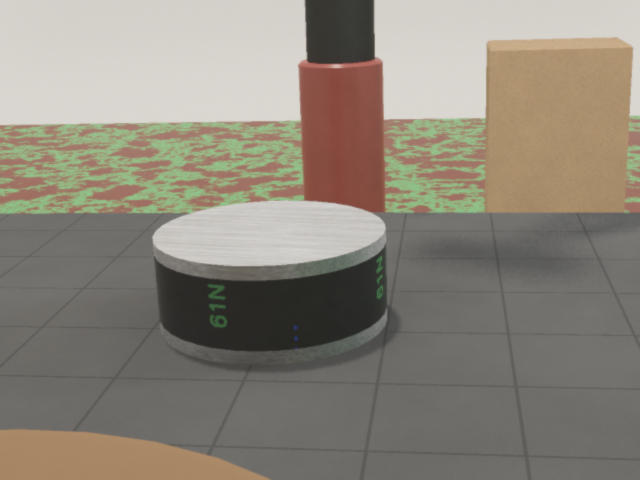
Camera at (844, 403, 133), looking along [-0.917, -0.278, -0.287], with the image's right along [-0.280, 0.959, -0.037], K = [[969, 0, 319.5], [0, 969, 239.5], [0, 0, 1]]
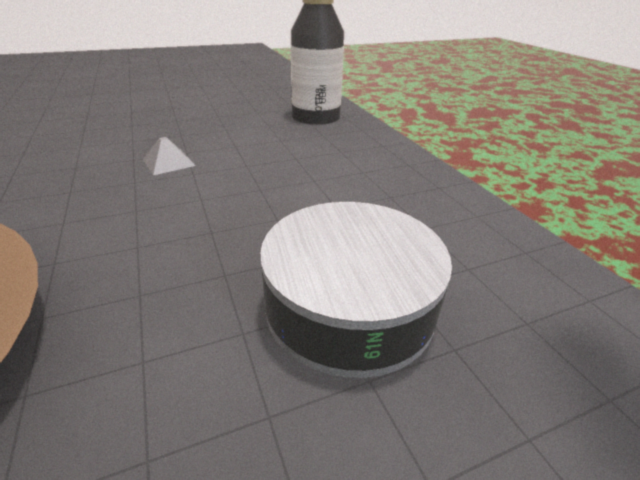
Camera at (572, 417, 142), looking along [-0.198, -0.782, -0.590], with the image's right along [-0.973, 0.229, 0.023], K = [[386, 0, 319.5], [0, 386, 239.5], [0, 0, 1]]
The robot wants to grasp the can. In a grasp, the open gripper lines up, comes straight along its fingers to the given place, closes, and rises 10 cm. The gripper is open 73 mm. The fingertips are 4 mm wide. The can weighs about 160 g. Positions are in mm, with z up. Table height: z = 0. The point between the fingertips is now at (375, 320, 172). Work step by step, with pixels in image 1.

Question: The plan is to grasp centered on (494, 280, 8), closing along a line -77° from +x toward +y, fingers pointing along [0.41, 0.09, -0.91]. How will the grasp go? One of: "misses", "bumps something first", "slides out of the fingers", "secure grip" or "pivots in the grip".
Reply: Open fingertips: (190, 275) and (371, 273)
Their height above the table: 8 mm
Way in: clear.
The fingers overlap it by 30 mm from their tips.
They meet a corner or a slope.
That's too steep for friction to hold.
Answer: slides out of the fingers
